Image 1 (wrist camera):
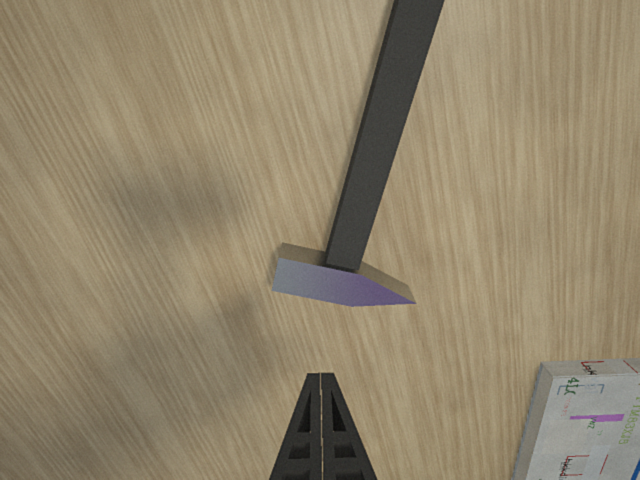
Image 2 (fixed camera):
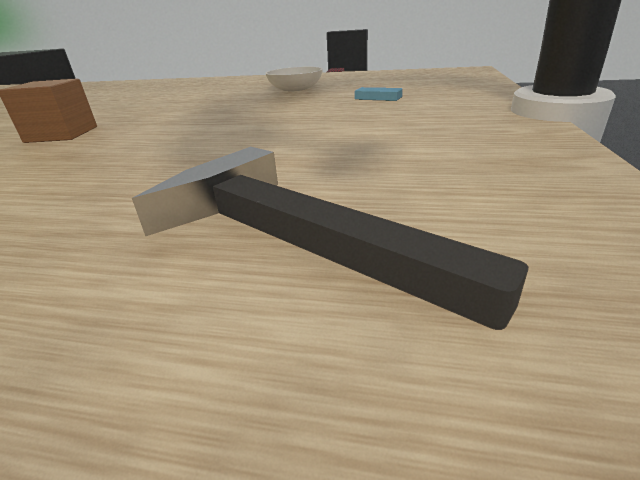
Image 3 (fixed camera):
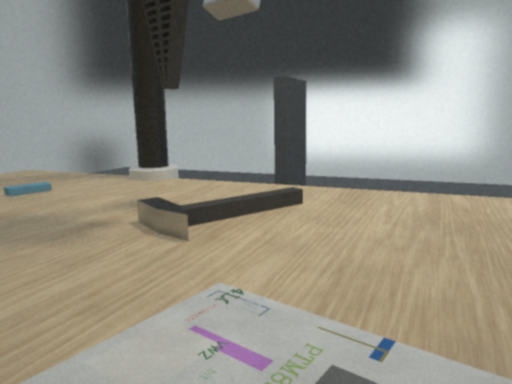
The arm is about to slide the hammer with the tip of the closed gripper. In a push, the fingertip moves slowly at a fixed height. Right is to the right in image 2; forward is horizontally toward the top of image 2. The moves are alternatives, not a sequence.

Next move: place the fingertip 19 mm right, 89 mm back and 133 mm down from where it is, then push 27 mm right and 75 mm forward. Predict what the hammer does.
It slides, and turns counterclockwise by about 40° (seen from above).

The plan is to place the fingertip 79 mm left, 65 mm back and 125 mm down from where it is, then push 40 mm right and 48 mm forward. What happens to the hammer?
It slides, and turns clockwise by about 10° (seen from above).

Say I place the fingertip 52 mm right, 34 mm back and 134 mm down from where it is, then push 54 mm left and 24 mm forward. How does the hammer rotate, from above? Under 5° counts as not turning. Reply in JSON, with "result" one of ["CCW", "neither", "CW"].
{"result": "CW"}

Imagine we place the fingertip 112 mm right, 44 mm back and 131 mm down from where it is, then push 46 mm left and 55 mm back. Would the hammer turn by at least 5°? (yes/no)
yes

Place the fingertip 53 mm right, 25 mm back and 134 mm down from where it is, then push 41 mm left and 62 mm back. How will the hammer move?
It slides, and turns clockwise by about 35° (seen from above).

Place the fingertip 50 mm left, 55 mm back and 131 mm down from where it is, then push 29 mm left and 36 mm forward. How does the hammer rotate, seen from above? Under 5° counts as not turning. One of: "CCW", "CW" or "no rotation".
CW
